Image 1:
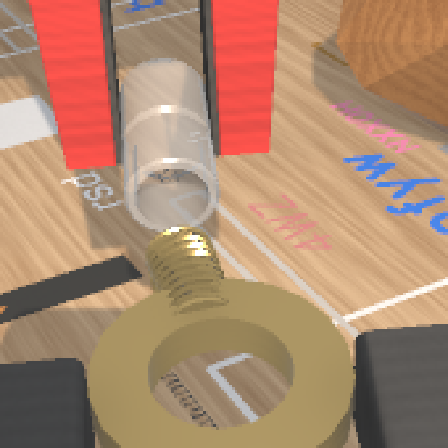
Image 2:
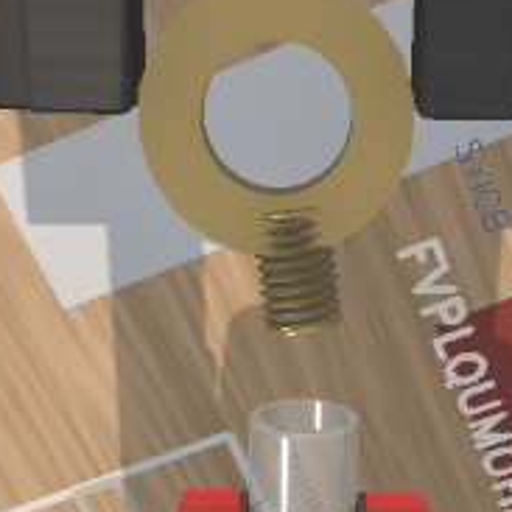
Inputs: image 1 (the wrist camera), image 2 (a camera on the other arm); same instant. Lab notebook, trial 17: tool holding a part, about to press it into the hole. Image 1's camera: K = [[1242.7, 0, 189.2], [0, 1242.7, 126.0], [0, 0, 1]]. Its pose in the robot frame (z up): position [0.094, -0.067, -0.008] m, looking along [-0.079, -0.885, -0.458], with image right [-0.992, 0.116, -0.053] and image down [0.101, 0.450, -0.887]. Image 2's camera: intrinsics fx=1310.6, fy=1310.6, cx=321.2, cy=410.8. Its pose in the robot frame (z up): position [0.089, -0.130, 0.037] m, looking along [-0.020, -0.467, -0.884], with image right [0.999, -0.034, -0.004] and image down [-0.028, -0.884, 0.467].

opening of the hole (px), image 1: (172, 197)
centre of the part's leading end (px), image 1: (178, 250)
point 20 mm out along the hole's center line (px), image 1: (184, 315)
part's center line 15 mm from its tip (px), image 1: (208, 345)
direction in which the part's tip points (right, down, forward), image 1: [-0.21, -0.57, 0.80]
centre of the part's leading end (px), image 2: (304, 325)
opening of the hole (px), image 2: (304, 415)
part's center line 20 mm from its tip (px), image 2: (278, 124)
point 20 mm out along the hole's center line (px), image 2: (306, 223)
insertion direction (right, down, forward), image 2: [-0.02, 0.94, 0.34]
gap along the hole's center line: 9.6 mm
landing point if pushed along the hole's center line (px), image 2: (303, 415)
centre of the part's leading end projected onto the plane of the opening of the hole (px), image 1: (173, 197)
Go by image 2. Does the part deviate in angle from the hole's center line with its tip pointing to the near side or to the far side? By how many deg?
near side, 1 deg
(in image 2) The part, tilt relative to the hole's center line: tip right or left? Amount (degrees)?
right, 8 deg
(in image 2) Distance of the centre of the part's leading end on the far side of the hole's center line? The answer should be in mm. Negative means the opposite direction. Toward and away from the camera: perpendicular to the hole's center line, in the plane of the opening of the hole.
0.0
